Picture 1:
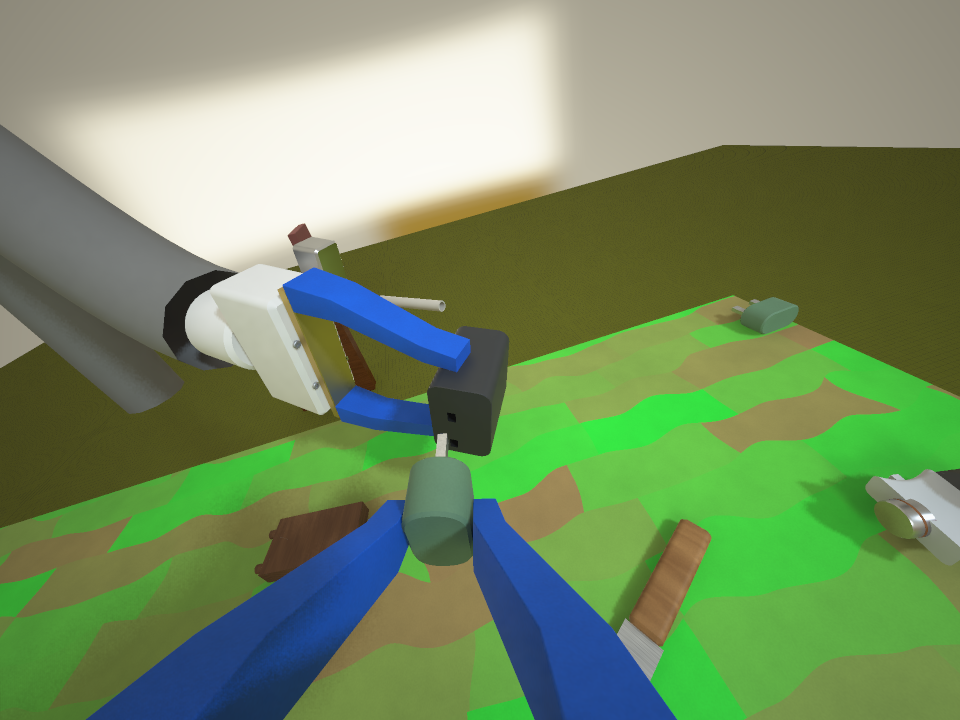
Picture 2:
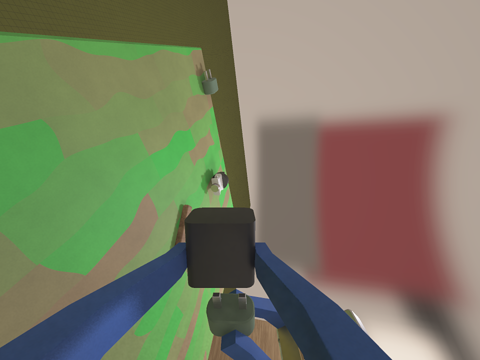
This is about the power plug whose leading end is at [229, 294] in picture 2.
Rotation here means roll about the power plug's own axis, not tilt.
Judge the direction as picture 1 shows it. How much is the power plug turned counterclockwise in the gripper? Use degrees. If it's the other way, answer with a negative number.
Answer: 4
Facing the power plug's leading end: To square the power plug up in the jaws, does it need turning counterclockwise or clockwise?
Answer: counterclockwise
